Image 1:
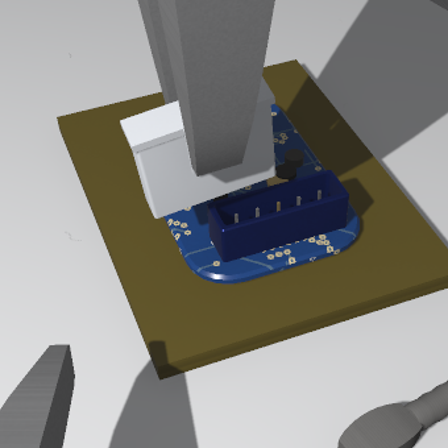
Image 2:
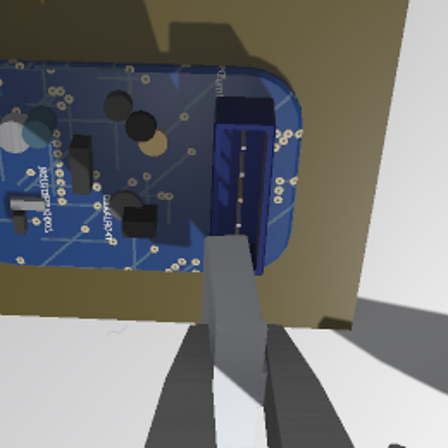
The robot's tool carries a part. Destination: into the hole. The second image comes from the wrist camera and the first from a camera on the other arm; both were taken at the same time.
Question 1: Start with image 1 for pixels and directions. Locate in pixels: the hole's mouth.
[278, 198]

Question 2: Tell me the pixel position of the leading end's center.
[210, 186]

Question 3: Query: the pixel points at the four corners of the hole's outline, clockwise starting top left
[213, 204], [328, 172], [343, 192], [225, 226]

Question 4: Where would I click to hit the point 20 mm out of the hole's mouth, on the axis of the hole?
[279, 136]

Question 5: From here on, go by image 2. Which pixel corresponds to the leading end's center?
[221, 294]

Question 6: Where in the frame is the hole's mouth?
[240, 204]

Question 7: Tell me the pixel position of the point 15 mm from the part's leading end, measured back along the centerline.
[229, 347]

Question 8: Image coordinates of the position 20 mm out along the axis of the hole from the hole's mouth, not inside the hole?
[240, 261]

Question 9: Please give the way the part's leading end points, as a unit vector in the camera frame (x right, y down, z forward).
[-0.05, -0.70, 0.71]

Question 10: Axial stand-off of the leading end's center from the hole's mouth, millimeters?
7.7 mm

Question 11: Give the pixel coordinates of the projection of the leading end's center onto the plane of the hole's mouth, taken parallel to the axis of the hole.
[222, 272]

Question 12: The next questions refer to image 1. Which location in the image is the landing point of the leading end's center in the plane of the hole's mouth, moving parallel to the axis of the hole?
[212, 209]

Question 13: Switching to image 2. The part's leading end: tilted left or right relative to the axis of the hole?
Left

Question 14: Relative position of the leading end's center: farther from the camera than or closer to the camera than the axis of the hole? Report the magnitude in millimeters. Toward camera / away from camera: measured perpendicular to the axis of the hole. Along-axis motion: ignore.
17.4 mm farther

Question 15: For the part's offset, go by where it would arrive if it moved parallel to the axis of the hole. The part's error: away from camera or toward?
Away from the camera.

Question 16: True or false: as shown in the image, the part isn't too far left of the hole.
False

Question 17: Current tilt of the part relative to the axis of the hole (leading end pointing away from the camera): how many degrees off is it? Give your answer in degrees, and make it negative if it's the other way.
-6.8

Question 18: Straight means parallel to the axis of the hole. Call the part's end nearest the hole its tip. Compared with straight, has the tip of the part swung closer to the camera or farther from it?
closer
